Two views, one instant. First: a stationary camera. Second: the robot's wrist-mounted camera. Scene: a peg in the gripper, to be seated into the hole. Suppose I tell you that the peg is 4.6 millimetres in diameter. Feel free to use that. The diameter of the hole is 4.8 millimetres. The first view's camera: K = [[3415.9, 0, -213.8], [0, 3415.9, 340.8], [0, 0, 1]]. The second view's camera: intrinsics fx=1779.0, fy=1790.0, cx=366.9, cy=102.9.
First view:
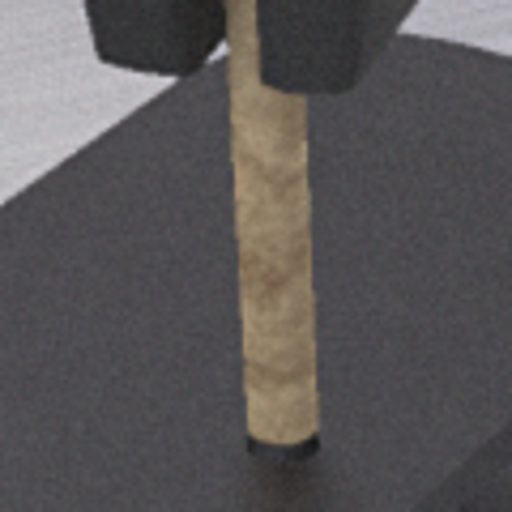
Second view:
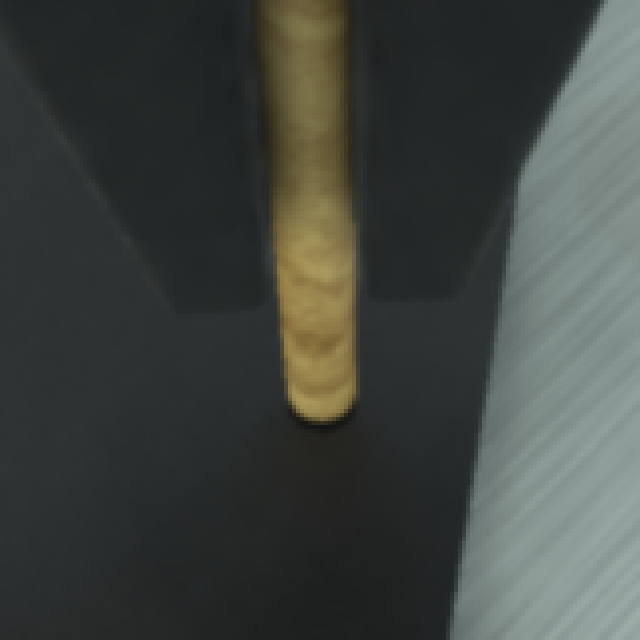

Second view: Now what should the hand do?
It's lined up and straight, so push it straight in.
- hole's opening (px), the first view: [283, 441]
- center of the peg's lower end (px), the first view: [283, 432]
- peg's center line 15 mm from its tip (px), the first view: [274, 240]
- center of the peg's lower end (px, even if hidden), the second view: [321, 392]
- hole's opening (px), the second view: [322, 396]
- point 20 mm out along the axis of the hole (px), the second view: [315, 269]
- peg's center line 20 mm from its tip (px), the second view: [314, 263]
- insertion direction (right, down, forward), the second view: [0.00, 0.53, 0.85]
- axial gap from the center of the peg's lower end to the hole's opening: 1 mm
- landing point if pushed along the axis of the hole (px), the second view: [322, 396]
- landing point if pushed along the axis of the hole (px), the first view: [283, 441]
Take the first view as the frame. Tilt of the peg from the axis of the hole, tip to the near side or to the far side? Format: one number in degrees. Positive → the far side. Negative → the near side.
0.0
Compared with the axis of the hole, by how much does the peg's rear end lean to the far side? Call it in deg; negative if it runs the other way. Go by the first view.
0.0
